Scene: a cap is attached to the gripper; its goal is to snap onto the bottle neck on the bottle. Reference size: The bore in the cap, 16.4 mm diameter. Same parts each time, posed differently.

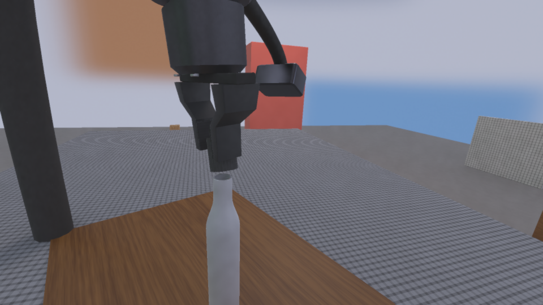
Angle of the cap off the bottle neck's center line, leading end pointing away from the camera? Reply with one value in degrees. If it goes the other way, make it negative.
-13
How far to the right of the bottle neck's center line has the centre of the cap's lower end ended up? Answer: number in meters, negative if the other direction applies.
0.0015
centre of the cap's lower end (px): (224, 169)
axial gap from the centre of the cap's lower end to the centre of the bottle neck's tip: 0.0055 m

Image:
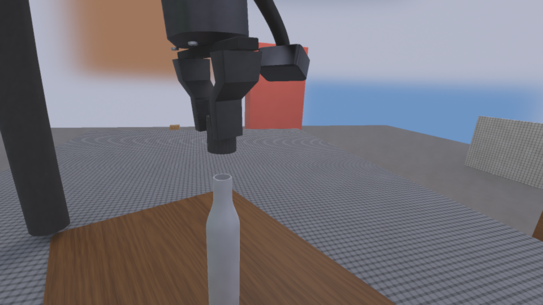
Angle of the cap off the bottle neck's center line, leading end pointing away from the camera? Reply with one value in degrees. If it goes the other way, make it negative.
0
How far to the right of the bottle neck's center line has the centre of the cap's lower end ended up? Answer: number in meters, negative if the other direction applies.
0.0000
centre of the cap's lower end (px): (222, 150)
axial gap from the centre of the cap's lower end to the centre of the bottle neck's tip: 0.0216 m

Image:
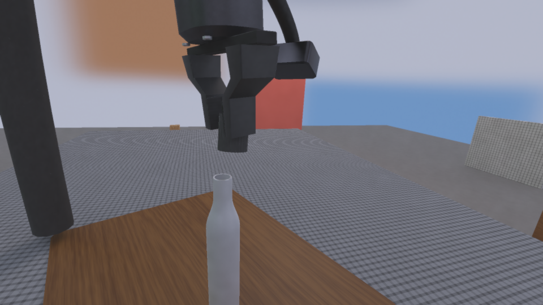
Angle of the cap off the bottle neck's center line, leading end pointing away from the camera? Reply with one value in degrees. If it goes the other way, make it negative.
-8
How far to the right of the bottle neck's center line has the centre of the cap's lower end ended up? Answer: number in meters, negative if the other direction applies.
0.0076
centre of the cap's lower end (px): (232, 150)
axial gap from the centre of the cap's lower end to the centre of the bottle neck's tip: 0.0238 m

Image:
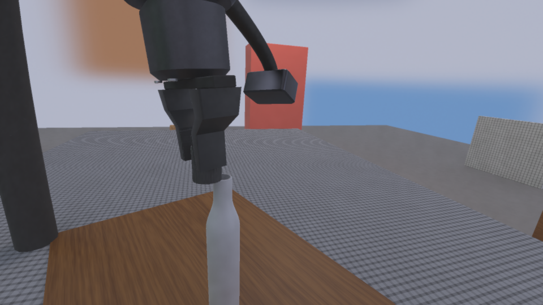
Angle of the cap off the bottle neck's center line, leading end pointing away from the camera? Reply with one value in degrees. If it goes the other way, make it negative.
-3
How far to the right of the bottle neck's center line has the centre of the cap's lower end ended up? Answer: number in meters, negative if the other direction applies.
-0.0111
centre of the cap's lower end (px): (207, 179)
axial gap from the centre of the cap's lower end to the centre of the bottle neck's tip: 0.0007 m
